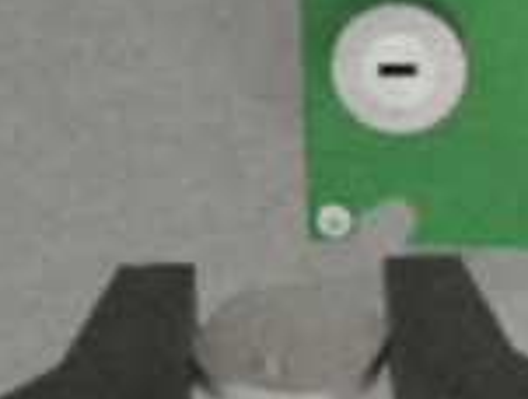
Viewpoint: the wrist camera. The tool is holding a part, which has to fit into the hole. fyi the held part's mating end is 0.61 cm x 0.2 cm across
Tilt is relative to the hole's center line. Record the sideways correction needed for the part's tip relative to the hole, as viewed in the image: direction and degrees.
Left, 12.7°
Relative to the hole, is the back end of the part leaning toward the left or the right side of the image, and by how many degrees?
Toward the left side, 12.7 degrees
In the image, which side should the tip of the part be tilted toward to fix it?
Left
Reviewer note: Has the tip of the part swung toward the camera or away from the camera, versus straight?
The tip has swung 7.2° toward the camera.
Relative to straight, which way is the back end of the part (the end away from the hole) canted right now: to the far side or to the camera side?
Far side
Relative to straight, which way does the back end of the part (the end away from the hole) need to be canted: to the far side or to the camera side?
Camera side
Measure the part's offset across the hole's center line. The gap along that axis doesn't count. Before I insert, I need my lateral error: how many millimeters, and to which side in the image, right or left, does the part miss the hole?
4.8 mm, right
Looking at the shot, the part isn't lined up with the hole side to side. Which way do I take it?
Left
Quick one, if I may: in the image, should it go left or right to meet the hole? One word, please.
left
